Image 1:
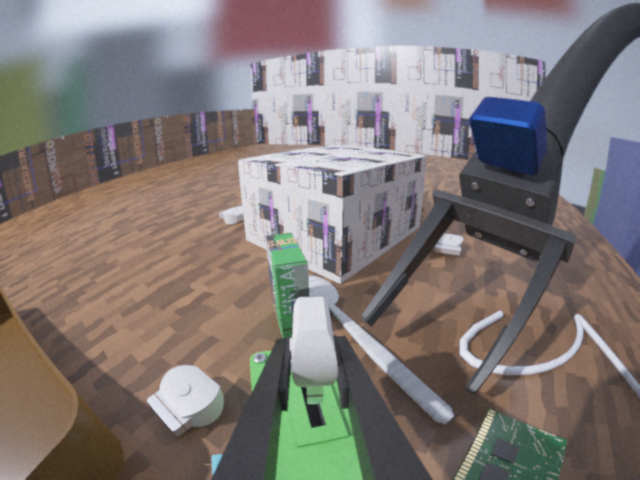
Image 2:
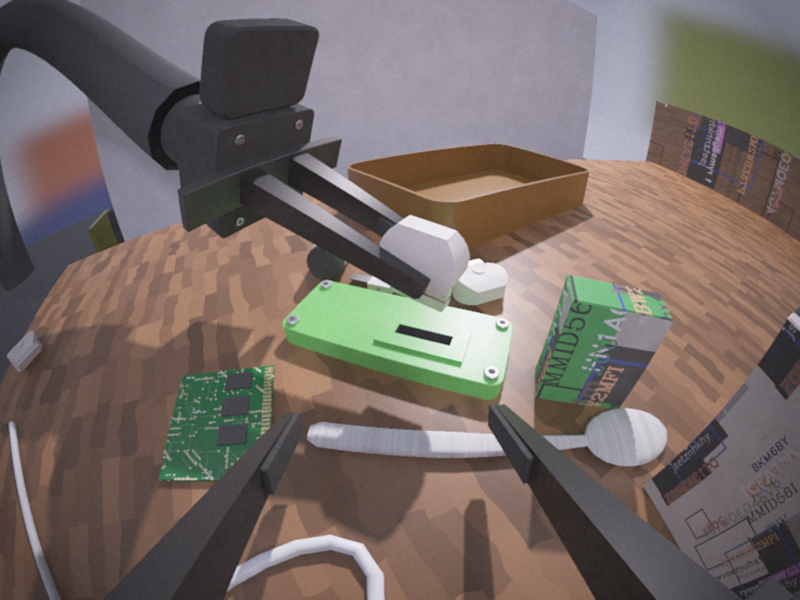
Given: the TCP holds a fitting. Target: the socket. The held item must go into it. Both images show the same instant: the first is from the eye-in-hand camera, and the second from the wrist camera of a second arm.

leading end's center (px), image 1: [314, 380]
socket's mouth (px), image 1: [312, 402]
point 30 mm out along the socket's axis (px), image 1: [309, 358]
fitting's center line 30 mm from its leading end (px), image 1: [312, 316]
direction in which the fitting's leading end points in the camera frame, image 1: [0.01, 0.94, 0.33]
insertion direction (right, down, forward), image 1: [0.01, 0.91, 0.42]
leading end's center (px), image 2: [418, 297]
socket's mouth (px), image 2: [423, 334]
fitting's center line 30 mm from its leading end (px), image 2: [426, 231]
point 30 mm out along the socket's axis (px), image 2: [426, 276]
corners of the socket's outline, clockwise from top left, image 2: [399, 324], [452, 336], [449, 345], [395, 332]
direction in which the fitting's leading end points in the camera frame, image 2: [-0.07, 0.77, 0.64]
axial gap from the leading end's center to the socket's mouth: 19.8 mm
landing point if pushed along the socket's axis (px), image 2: [417, 334]
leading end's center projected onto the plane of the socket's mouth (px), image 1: [315, 407]
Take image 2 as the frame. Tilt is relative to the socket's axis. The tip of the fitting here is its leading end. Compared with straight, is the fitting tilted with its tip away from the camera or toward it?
It's tilted with its tip away from the camera.
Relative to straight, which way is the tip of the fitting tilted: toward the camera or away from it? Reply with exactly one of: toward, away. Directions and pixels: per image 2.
away
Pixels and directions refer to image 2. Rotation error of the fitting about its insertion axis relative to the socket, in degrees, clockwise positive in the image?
+10
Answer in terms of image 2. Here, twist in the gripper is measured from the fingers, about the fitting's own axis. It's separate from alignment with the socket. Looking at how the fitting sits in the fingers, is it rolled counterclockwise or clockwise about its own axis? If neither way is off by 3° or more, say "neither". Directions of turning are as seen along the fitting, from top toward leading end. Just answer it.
neither
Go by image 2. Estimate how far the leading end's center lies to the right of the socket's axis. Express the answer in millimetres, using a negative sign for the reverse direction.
-2.8
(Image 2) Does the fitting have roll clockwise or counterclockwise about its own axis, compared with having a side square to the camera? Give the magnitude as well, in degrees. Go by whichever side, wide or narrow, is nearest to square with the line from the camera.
clockwise, 24°
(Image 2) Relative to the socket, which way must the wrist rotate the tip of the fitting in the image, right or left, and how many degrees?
Right, 5 degrees
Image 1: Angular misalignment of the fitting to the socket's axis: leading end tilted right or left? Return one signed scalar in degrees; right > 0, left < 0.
0
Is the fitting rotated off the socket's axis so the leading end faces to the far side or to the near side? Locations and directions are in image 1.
near side
